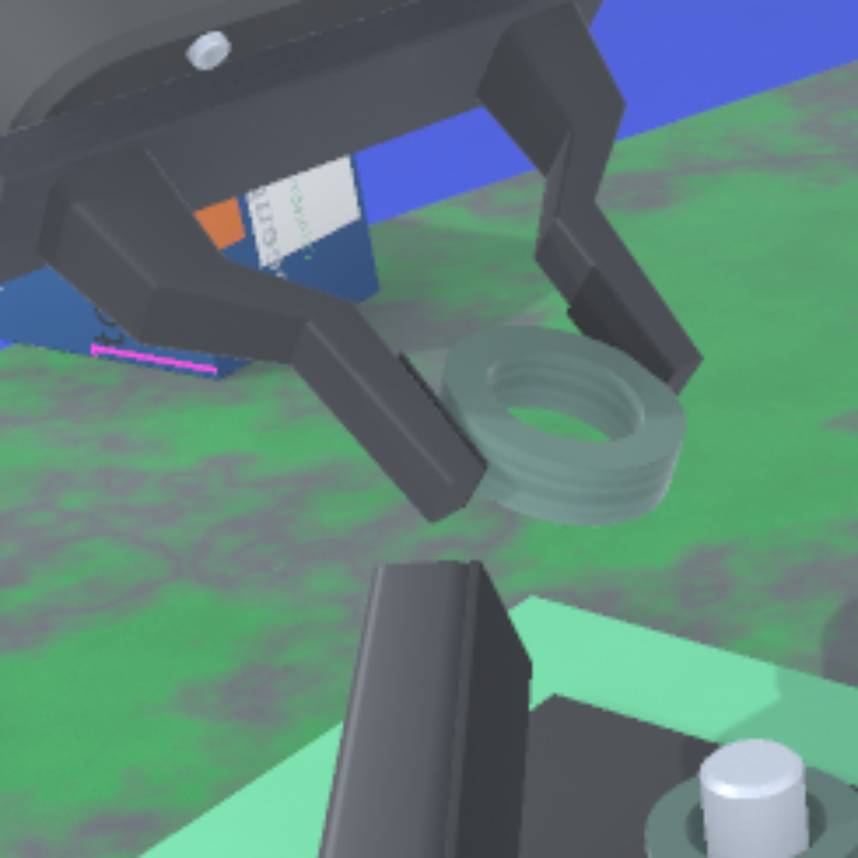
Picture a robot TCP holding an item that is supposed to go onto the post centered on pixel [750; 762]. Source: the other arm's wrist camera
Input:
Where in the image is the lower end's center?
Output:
[551, 453]
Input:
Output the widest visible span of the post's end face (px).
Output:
87
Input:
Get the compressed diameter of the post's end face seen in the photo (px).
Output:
47
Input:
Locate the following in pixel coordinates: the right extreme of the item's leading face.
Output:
[667, 475]
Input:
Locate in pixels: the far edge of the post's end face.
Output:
[746, 739]
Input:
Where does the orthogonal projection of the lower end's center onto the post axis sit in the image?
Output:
[724, 480]
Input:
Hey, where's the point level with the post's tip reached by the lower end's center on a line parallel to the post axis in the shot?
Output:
[590, 730]
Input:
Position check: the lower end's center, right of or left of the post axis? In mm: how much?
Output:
21.5 mm left
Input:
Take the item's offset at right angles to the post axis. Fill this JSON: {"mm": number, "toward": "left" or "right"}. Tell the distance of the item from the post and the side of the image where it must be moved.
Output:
{"mm": 21.5, "toward": "right"}
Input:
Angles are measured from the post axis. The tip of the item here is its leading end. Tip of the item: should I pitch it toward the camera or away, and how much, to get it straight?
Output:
Toward, 10.2°
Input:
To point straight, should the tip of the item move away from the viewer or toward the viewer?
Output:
toward
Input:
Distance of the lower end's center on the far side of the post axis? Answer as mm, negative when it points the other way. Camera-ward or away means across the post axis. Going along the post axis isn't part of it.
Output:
+13.1
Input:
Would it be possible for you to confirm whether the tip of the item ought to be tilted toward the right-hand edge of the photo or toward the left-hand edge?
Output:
It ought to be tilted toward the right-hand edge.
